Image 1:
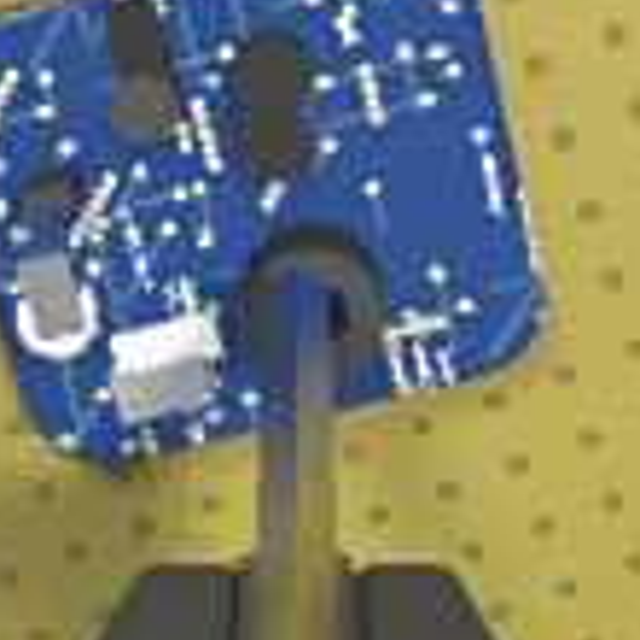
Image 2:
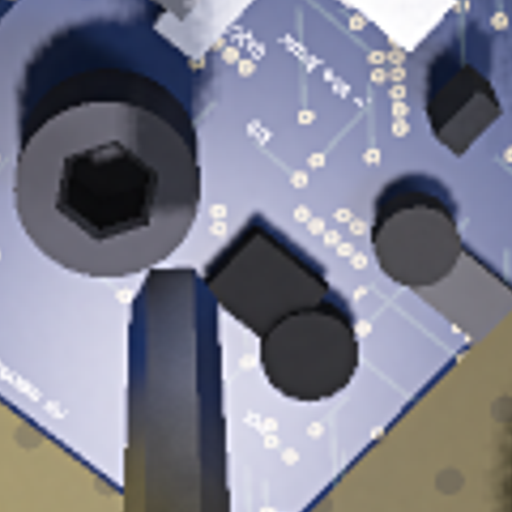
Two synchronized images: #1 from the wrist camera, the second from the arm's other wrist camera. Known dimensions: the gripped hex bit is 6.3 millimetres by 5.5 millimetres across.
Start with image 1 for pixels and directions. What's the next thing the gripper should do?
Turn the gripped hex bit 14.7° anticlockwise, as seen from its back end. Move the gripped hex bit 1 mm to the right and 6 mm away from the viewer. Then slide it straight in.

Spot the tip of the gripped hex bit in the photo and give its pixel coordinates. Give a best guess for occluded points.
(296, 298)

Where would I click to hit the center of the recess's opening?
(312, 319)

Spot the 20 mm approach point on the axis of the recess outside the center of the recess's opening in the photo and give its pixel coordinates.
(315, 406)

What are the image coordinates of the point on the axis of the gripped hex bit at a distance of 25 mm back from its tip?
(296, 417)

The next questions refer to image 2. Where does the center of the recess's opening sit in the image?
(107, 191)

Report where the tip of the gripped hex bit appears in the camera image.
(173, 301)

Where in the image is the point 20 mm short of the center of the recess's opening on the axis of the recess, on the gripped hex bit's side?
(100, 292)

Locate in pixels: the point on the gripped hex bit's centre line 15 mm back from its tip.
(174, 388)

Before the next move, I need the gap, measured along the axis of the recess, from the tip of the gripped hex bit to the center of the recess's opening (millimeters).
11

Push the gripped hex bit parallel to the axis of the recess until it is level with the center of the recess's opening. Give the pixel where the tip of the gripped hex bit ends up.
(173, 245)

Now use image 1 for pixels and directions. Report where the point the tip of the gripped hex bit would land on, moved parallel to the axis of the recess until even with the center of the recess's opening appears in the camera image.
(296, 255)
